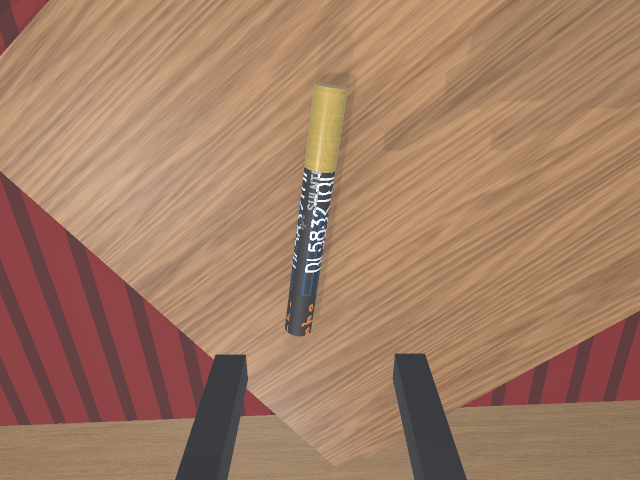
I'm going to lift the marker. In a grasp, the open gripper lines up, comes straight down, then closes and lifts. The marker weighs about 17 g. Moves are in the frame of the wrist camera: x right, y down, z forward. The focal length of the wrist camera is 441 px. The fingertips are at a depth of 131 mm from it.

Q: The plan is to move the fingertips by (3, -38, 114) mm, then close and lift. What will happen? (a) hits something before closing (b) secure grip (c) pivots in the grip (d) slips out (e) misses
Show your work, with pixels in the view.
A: Open fingertips: (287, 237) and (364, 237)
Their height above the table: 5 mm
Way in: clear.
The fingers overlap it by 11 mm from their tips.
Width at the pads: 15 mm
Once gripped, the pads press on it head-on.
Weight: about 17 g
Center of mass: (312, 221), 11 mm horizontally from the middle of where it's gripped
The pads can hold that.
Answer: b

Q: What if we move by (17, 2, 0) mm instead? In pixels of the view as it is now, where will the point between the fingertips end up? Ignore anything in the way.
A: (376, 369)

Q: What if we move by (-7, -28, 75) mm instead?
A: (304, 258)

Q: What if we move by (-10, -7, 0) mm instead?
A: (286, 338)
